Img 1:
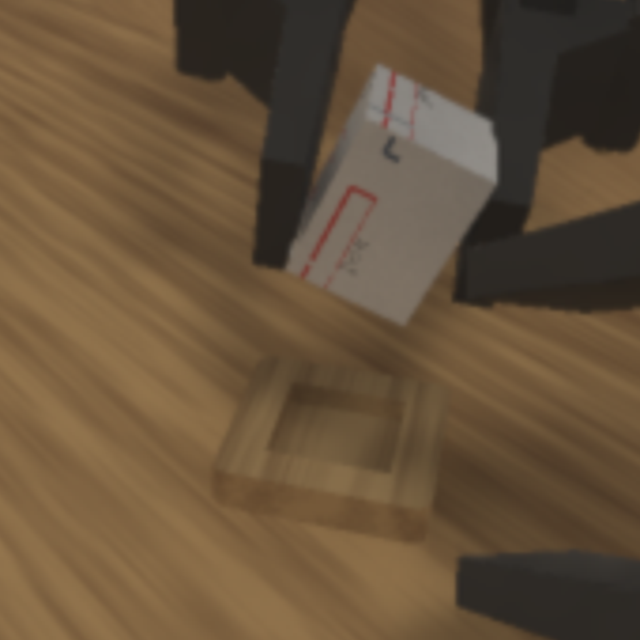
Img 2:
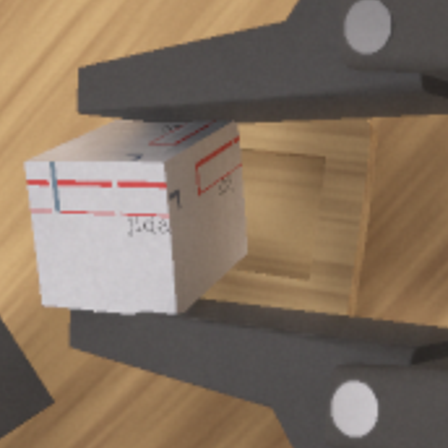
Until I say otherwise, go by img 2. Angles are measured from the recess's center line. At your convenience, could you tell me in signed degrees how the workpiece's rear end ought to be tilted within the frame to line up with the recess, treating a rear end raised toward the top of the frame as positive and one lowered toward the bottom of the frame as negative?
+21.6°

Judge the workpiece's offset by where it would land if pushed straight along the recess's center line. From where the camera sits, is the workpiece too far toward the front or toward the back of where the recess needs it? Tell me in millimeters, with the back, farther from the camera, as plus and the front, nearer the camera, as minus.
+2 mm

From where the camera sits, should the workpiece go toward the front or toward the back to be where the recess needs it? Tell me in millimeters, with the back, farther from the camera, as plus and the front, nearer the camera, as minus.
-2 mm

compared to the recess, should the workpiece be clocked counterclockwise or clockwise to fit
clockwise

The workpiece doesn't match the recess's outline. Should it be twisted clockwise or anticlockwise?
clockwise
